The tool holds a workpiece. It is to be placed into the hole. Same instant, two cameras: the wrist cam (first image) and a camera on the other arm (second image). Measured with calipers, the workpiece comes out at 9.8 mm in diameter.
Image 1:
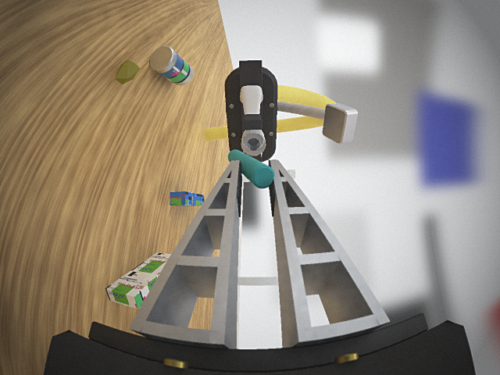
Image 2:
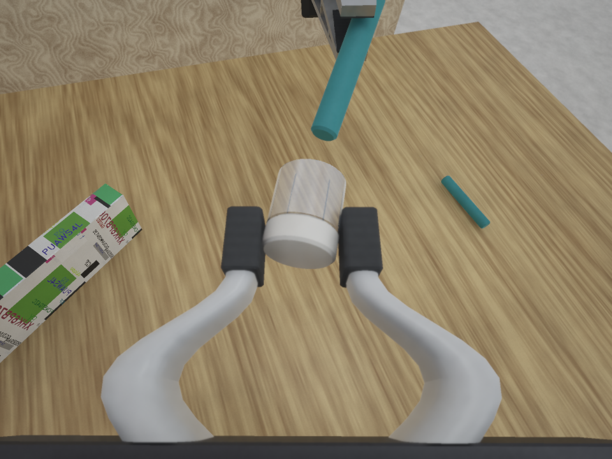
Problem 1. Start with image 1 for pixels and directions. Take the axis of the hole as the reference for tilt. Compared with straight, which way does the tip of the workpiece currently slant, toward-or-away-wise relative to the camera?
Away from the camera
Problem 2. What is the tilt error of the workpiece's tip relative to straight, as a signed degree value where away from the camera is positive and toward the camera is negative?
+12.3°
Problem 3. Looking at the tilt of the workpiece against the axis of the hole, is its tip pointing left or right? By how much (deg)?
14.5 deg left
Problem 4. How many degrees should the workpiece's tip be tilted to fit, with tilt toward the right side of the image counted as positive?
14.5°
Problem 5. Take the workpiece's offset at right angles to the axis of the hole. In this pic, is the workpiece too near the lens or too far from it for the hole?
Too far
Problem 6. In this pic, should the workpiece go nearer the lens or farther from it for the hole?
Nearer
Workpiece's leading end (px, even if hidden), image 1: (234,156)
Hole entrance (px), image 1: (253,144)
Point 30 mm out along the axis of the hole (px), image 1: (254,156)
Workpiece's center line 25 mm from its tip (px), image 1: (243,162)
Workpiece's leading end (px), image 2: (323,135)
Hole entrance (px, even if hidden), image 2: (312,179)
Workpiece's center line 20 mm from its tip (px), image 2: (340,86)
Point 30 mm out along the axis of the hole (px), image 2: (326,104)
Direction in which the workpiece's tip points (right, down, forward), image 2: [-0.33, 0.93, -0.16]
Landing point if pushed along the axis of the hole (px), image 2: (310,202)
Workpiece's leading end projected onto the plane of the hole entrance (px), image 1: (237,145)
